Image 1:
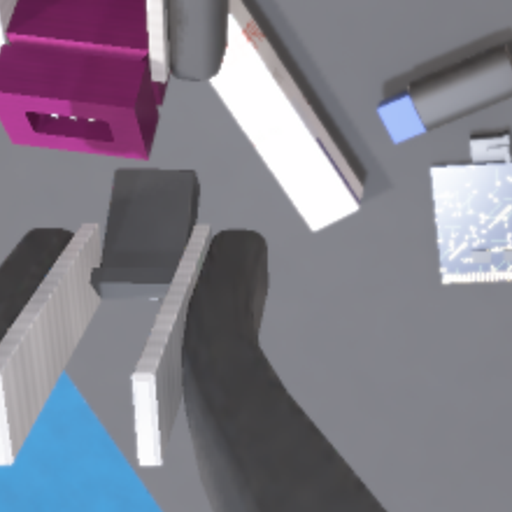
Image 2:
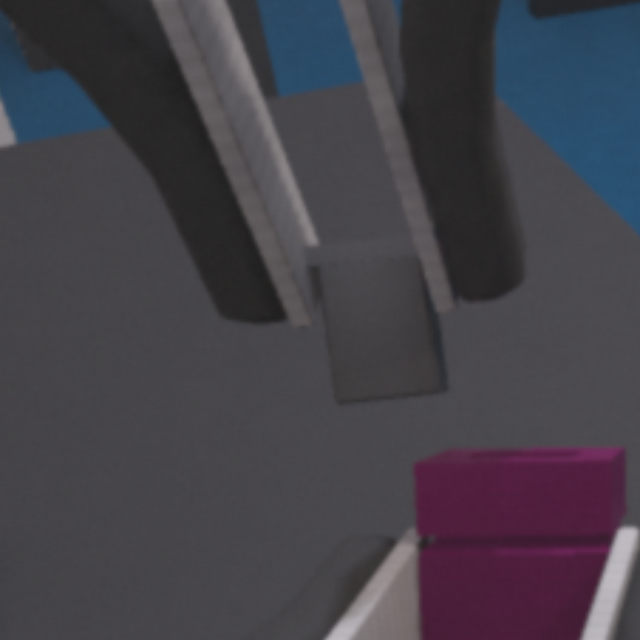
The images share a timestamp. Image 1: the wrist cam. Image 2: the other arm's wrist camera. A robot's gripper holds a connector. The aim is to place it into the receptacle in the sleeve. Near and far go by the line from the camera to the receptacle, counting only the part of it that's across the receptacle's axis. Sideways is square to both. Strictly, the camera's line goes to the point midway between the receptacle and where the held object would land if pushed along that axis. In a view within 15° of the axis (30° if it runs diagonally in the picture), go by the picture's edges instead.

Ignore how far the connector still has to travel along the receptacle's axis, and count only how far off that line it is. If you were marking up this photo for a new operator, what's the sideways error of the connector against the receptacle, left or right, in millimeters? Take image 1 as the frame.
Right, 12.6 mm
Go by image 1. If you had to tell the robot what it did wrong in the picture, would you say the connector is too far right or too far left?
I'd say it's too far right.
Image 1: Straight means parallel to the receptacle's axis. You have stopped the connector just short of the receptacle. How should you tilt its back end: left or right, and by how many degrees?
Left, 5°
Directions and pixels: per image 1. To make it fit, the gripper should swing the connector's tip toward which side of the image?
Right
